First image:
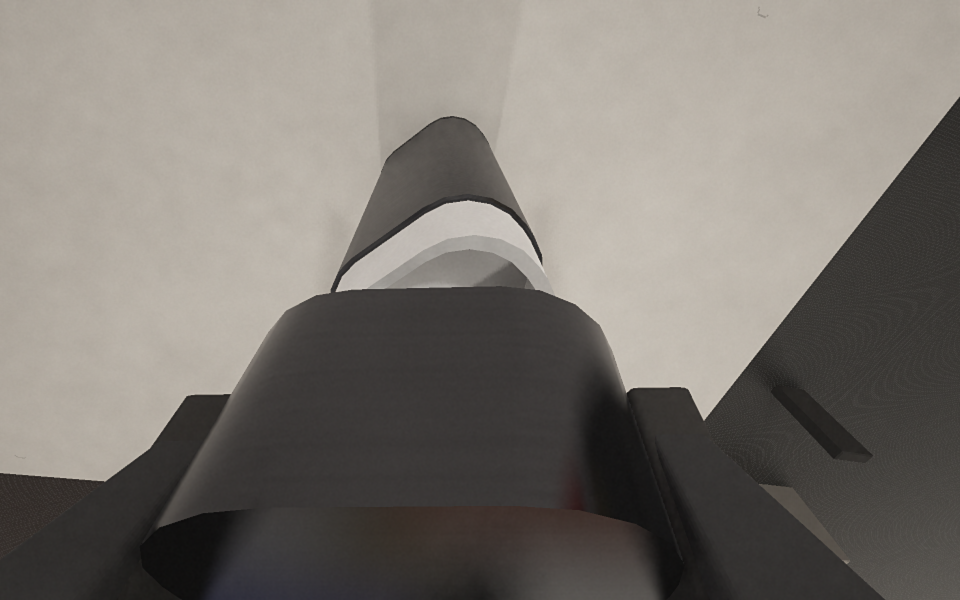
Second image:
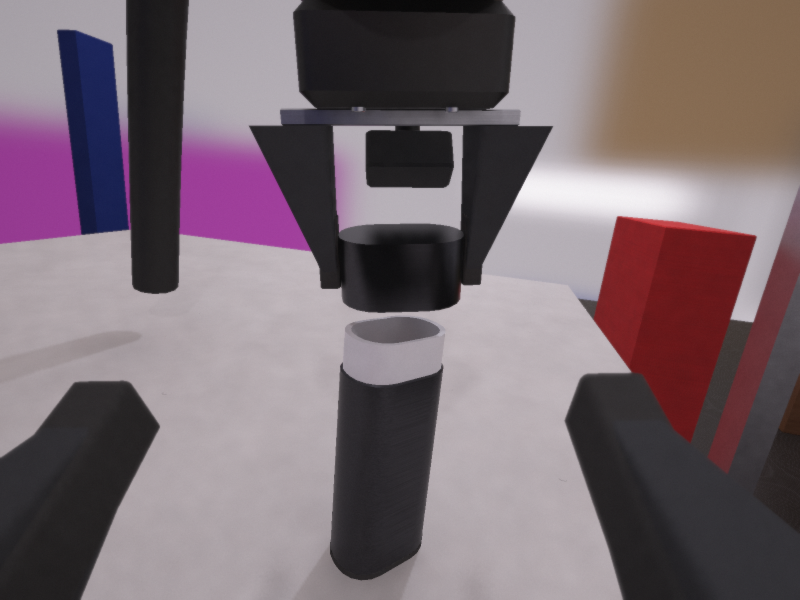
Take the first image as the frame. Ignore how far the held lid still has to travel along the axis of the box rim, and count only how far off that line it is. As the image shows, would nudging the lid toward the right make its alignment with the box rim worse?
Yes
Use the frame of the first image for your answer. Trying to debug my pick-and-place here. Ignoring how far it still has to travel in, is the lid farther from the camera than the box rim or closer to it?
Closer
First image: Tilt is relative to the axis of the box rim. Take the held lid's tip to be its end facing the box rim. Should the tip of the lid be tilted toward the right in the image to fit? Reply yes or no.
no
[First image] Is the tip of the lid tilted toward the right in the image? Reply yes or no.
yes
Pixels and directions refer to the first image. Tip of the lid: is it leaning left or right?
Right.
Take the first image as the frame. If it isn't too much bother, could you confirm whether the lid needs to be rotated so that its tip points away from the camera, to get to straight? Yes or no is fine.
Yes
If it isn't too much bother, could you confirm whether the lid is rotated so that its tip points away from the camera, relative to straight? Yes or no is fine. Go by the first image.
No
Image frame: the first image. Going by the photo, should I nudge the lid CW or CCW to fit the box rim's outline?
Nudge it 32° CCW.
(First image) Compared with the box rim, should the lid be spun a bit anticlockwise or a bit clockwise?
anticlockwise
